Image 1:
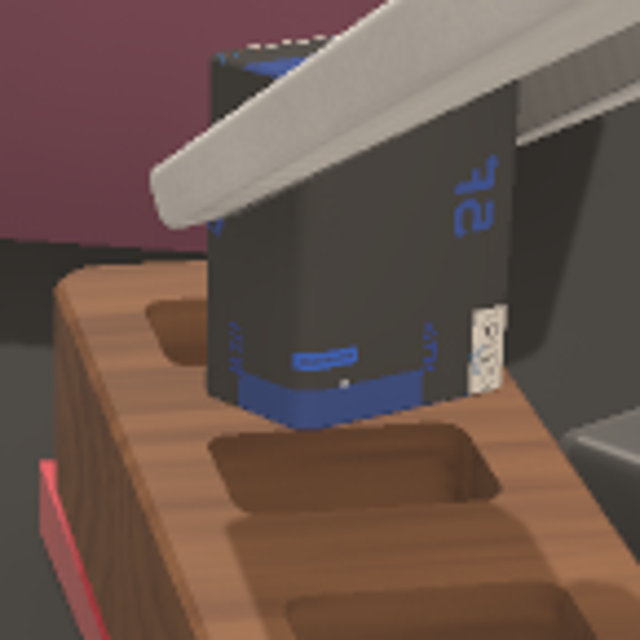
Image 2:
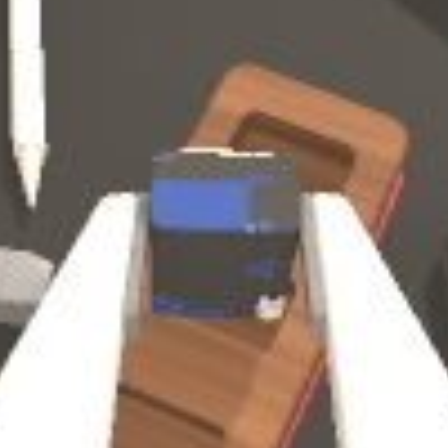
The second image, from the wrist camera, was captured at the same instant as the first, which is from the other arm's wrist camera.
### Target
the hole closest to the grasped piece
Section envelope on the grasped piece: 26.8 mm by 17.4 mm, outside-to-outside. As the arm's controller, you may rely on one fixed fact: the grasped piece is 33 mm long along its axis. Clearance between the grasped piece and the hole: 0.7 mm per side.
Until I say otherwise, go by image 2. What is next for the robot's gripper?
Tilt the grasped piece's rear end 3° left and 7° toward the camera, pivoting on its leading end. Roll it 24° clockwise, as seen from its rear end. Shift the grasped piece 0.12 cm right and 0.06 cm away from the camera. Then push it straight in.

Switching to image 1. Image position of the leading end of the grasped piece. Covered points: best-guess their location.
[353, 390]

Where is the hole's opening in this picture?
[353, 467]

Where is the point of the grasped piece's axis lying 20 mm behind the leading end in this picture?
[361, 188]

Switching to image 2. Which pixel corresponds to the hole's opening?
[222, 294]

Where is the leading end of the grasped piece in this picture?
[216, 281]

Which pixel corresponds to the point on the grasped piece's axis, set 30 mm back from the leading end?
[225, 197]

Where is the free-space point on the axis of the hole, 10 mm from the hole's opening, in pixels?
[222, 276]

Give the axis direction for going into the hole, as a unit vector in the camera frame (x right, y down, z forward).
[0.00, 0.47, 0.88]

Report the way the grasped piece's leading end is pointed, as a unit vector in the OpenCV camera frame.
[-0.06, 0.58, 0.81]

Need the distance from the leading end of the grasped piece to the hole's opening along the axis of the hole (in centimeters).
0.90 cm

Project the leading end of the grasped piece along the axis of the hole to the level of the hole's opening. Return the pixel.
[217, 297]

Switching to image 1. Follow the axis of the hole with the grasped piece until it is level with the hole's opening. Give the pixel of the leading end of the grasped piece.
[347, 472]
